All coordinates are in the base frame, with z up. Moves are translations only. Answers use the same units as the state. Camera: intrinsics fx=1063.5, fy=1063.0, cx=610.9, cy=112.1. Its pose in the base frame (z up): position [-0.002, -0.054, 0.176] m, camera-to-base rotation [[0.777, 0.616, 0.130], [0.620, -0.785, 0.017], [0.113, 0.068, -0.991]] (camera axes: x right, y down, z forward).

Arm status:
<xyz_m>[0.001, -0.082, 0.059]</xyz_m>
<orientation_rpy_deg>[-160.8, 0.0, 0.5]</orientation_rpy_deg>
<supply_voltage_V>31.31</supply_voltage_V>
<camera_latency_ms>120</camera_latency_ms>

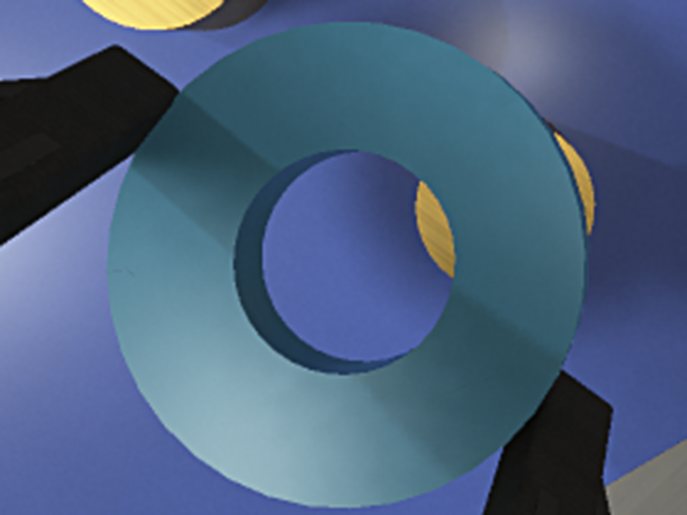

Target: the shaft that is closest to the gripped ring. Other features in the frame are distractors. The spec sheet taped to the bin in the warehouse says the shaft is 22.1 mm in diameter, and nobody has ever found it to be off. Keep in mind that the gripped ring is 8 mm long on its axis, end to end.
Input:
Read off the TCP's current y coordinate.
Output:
-0.082 m
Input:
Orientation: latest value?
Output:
[-160.8, 0.0, 0.5]
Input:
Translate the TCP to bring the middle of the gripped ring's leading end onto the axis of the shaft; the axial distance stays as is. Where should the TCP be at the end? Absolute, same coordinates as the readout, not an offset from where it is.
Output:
[0.011, -0.070, 0.059]
